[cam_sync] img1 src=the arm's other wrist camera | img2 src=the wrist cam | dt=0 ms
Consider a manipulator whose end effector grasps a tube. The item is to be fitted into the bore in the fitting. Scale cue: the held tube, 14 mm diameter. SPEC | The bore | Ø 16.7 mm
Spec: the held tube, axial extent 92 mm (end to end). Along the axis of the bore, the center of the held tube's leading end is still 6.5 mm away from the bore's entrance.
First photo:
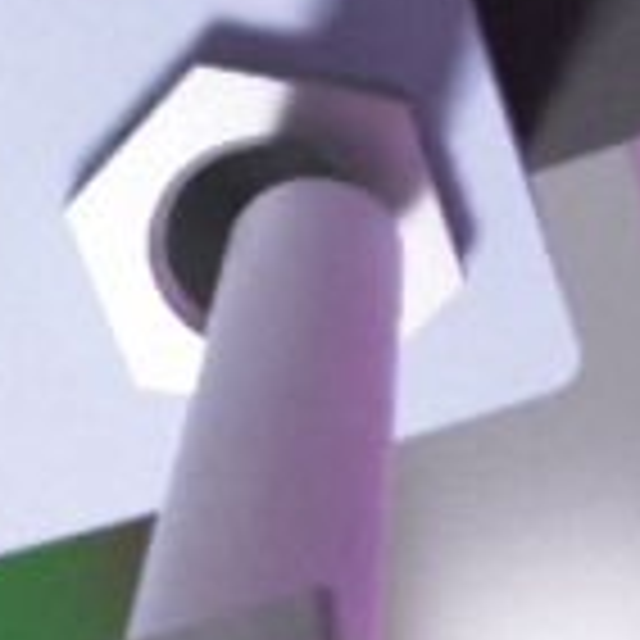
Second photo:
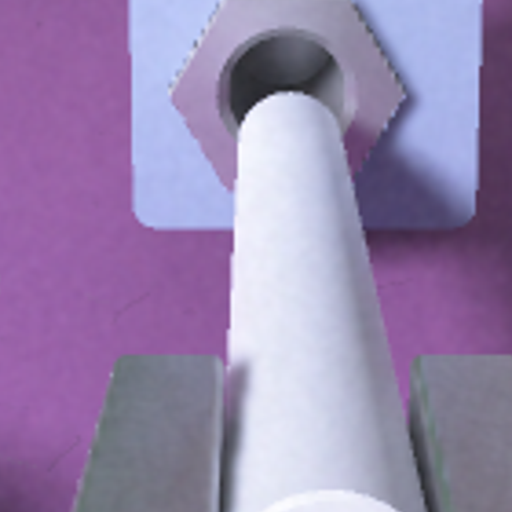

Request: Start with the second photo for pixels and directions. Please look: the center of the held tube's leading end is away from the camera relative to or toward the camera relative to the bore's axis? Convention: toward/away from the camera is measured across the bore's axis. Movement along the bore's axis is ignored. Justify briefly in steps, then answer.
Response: The second photo: tip at (290, 142), bore at (287, 95)
The first photo: tip at (316, 260), bore at (266, 248)
Let g be the gap along the axis, d the offset away from the second photo's camera, and s the offset to the right in the second photo
s ≈ 0.0 mm
In the second photo it looks 6.3 mm out along the axis: 0.34 g + 0.94 d = 6.3
In the first photo it looks 0.9 mm out along the axis: 0.39 g - 0.38 d - 0.84 s = 0.9
Solving: g = 6.5 mm, d = 4.3 mm
=> away

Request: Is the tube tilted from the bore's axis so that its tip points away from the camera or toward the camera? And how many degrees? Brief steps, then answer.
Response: If it were straight, the tube would be seen about 22° from end-on
It's seen about 18° from end-on
Its tail end leans 22 - 18 = 4° toward the camera, so its tip points away from the camera
=> away, 4 degrees
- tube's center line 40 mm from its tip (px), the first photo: (272, 534)
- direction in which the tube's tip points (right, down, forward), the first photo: [0.14, -0.27, 0.95]
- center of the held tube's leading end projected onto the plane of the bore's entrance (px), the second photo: (288, 125)
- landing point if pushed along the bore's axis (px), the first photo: (315, 229)

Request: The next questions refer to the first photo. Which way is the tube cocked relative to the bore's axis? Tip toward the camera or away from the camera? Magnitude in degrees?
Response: toward, 2 degrees

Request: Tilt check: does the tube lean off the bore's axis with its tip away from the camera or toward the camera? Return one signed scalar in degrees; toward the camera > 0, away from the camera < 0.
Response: 2

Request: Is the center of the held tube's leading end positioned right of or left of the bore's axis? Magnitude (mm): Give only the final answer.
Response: right, 4.0 mm

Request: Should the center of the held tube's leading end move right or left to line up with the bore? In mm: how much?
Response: left, 4.0 mm
